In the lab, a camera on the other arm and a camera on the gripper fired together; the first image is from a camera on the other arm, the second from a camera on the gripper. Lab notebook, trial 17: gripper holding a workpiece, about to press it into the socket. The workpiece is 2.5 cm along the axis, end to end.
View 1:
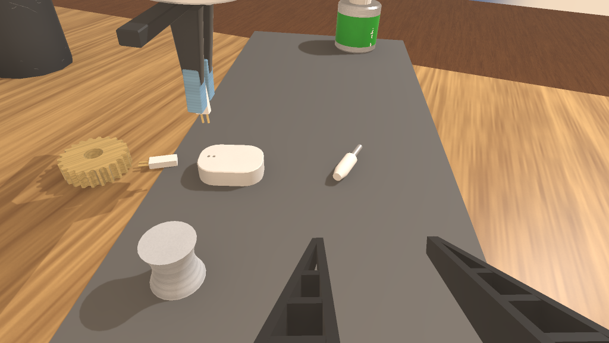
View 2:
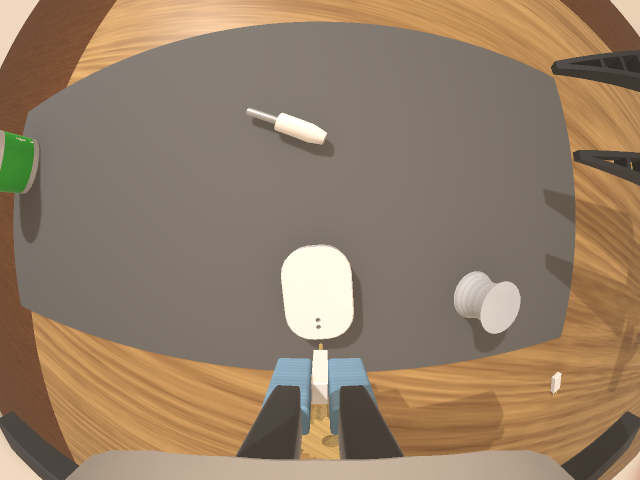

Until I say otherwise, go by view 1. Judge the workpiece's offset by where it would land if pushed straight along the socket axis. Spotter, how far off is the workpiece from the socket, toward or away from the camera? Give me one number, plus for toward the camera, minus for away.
+1.4 mm
